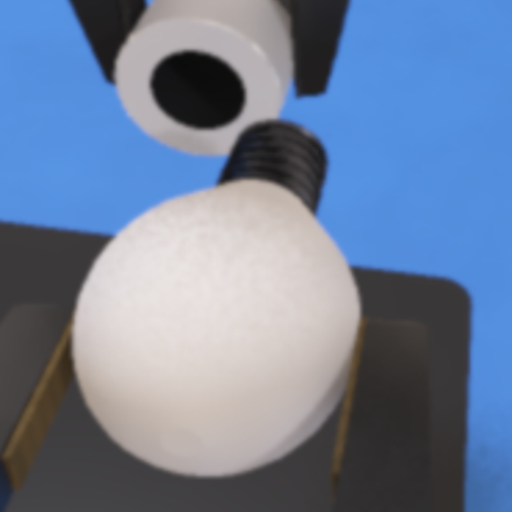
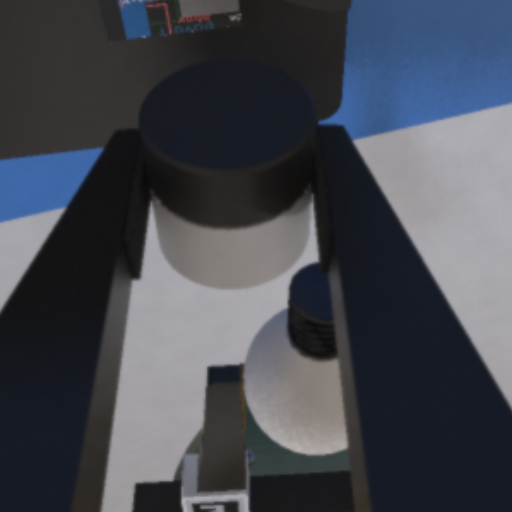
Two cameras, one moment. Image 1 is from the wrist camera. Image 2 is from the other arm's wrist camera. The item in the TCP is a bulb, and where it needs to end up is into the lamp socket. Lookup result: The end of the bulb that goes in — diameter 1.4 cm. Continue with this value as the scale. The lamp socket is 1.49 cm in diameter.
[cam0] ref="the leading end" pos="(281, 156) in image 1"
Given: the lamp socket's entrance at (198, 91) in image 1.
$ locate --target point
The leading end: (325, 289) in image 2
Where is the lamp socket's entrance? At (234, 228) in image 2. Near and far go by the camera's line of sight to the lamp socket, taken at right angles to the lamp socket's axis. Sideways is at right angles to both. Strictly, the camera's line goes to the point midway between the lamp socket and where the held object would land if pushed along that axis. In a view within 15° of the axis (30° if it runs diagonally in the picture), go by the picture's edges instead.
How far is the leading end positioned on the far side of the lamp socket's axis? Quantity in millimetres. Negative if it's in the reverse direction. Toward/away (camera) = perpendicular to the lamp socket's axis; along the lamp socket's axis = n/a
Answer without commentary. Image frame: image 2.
-0.4
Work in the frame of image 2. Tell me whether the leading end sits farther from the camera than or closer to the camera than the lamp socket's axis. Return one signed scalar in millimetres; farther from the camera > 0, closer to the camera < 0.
-0.4
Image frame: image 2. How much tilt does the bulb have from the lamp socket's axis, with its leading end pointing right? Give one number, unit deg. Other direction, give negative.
+1
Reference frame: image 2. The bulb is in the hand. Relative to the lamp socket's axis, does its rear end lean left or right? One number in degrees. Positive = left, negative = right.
+1
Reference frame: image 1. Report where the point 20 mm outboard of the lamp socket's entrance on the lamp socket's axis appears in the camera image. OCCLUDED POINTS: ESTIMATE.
(160, 170)
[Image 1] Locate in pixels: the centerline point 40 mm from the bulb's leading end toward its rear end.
(203, 381)
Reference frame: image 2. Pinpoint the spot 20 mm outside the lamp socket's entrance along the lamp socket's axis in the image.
(238, 296)
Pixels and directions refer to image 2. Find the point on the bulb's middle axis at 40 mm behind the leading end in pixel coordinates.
(314, 393)
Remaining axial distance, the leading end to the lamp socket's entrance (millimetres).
17.1 mm
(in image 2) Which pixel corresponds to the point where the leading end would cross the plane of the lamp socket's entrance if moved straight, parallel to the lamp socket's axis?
(330, 230)
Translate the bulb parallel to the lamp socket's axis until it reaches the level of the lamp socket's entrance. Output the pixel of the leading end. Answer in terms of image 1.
(303, 89)
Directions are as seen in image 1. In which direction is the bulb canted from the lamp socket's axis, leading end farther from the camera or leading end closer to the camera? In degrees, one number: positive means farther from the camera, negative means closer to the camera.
-1
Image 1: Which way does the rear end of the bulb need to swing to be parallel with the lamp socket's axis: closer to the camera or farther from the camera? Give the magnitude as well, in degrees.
Closer, 1°
